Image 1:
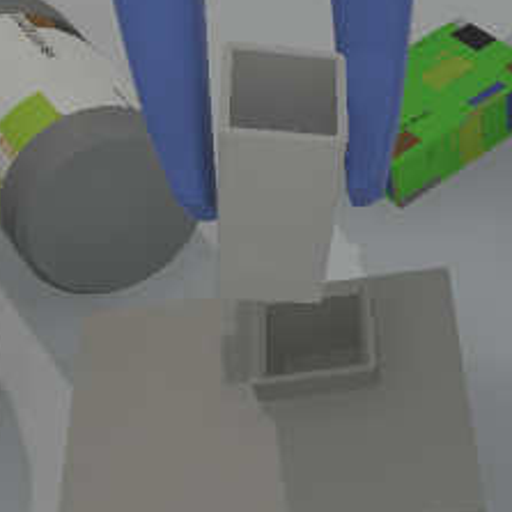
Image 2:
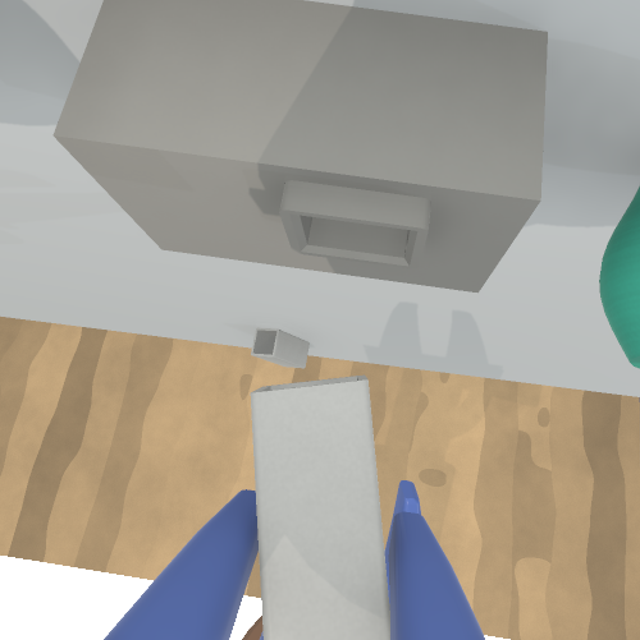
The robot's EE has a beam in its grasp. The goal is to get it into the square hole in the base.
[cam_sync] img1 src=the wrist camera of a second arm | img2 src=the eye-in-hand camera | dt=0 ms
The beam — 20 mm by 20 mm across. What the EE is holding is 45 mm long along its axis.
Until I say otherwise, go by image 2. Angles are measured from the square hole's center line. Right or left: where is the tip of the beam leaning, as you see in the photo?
left

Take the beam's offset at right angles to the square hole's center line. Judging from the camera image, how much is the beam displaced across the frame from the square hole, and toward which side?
3.5 mm toward the left

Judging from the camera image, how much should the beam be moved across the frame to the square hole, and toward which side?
3.5 mm toward the right

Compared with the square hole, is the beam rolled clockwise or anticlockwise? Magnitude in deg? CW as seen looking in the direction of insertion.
2 degrees clockwise

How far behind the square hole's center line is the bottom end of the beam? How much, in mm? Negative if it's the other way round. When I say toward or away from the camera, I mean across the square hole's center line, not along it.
4.0

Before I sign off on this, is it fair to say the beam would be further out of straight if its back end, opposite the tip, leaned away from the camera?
Yes
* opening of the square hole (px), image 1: (312, 329)
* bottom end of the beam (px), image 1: (270, 258)
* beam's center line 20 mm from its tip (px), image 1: (275, 192)
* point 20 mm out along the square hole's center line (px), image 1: (295, 265)
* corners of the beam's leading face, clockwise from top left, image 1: (219, 213), (321, 220), (322, 303), (215, 298)
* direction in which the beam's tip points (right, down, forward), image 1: [-0.22, 0.49, 0.84]
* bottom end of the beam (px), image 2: (312, 383)
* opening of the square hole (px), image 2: (354, 242)
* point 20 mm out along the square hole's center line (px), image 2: (337, 346)
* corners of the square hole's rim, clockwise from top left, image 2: (297, 217), (410, 232), (403, 263), (306, 250)
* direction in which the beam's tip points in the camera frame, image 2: [-0.11, -0.97, 0.24]
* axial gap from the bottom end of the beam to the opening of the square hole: 26.6 mm
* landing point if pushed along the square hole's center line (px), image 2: (335, 245)
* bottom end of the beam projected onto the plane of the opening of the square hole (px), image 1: (295, 345)

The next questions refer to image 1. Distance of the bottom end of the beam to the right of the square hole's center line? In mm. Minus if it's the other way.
-4.4

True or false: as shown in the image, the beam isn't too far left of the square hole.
False
